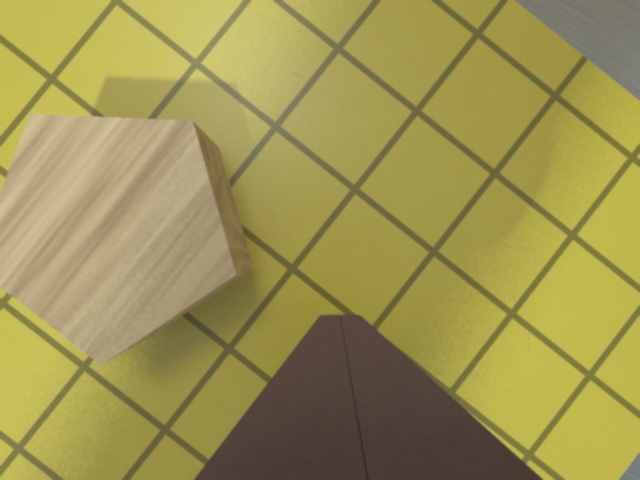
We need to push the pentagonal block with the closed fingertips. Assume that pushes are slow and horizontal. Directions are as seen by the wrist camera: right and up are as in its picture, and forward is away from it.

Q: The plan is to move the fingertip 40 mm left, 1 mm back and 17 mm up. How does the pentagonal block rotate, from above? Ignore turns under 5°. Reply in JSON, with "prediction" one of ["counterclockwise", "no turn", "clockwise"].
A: {"prediction": "no turn"}
